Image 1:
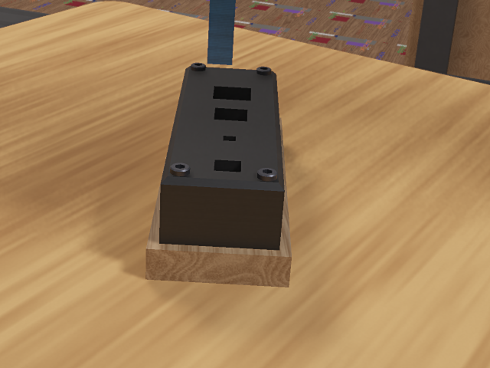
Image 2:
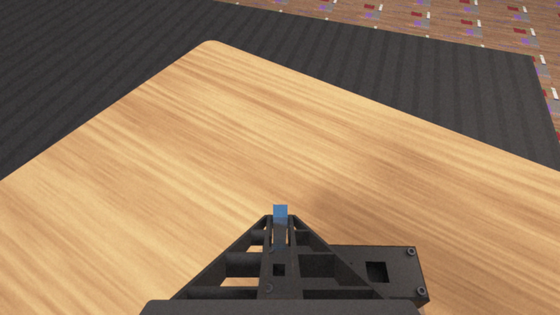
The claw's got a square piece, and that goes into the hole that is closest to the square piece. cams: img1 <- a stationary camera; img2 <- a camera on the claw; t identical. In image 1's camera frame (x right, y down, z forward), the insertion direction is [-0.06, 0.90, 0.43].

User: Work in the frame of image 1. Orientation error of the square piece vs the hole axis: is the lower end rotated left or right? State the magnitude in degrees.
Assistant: 0°

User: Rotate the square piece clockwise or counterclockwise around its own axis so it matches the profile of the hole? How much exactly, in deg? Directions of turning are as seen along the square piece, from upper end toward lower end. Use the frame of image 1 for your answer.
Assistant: clockwise, 1°
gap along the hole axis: 34.4 mm
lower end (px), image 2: (279, 244)
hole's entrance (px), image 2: (278, 269)
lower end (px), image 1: (219, 60)

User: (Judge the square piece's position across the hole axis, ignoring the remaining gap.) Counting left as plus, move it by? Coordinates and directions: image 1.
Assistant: -4.1 mm

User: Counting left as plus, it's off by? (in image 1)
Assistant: 4.1 mm

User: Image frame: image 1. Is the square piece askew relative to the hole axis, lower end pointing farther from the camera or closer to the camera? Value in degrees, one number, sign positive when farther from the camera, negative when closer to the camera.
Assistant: 0
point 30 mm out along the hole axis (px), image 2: (279, 253)
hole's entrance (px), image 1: (227, 165)
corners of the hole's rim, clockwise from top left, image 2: (272, 263), (285, 263), (285, 276), (272, 276)
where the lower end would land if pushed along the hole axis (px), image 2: (278, 263)
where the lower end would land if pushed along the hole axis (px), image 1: (214, 165)
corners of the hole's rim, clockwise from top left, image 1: (214, 159), (241, 161), (240, 172), (213, 170)
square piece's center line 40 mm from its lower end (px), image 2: (280, 212)

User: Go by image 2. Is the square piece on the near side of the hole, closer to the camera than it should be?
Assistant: No
